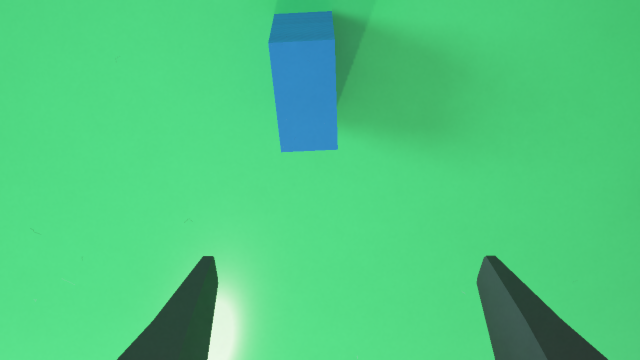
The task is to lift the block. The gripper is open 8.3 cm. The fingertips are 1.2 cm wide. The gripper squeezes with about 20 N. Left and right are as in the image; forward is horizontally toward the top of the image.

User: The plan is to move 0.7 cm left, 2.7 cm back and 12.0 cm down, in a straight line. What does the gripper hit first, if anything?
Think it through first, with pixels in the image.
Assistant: Path of the gripper's tip: [348, 268] to [321, 137]
Height above the table: 13.1 cm to 1.1 cm
Nothing is in the way.
Answer: Nothing

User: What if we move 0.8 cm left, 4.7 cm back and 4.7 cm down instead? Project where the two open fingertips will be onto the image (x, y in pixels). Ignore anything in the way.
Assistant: [229, 260] and [411, 260]

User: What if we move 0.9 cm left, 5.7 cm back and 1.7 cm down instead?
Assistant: [219, 331] and [418, 330]
